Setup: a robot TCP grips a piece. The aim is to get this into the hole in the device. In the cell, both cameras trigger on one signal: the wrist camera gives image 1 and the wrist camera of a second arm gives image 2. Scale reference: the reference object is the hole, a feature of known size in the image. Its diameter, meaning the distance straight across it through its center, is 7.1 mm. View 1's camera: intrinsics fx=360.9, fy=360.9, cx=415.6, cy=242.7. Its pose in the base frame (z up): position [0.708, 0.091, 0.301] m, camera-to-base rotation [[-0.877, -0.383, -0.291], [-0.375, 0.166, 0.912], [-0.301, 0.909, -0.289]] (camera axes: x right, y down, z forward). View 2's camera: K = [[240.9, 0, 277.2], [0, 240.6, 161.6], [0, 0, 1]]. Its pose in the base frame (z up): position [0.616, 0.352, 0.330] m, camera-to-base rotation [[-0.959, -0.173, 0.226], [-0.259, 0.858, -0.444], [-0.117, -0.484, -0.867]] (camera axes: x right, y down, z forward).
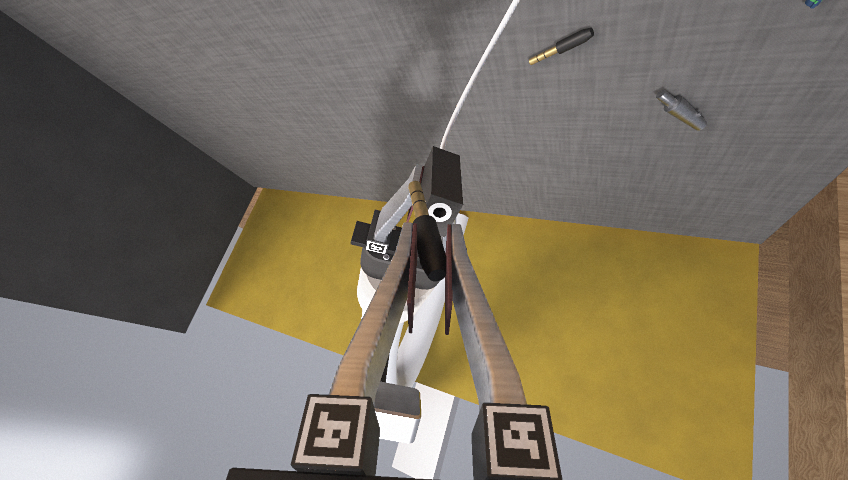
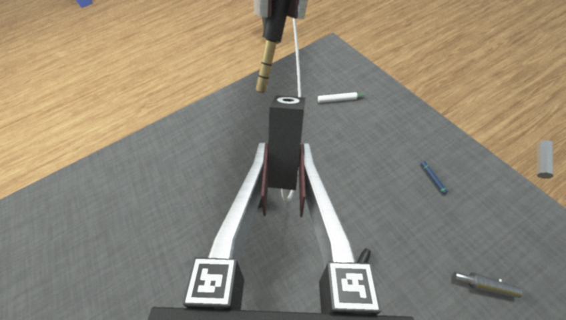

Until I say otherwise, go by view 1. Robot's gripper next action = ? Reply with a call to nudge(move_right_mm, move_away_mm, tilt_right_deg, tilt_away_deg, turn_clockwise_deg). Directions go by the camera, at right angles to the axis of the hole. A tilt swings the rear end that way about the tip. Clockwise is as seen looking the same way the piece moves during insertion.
nudge(13.8, 17.1, -12, -2, 0)
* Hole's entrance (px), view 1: (439, 212)
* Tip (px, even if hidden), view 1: (414, 184)
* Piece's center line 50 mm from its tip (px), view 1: (432, 256)
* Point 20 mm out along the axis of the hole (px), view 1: (439, 237)
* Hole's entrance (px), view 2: (288, 100)
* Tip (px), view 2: (260, 92)
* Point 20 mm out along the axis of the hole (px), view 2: (290, 62)
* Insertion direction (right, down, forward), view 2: [-0.04, 0.87, 0.49]
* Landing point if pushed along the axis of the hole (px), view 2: (260, 93)
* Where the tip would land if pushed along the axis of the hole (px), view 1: (414, 184)

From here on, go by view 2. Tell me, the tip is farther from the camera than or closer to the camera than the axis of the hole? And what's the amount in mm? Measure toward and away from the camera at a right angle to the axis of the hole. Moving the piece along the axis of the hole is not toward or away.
Farther, 14.3 mm

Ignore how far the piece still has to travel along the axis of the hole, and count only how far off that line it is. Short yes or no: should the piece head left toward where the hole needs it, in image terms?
No
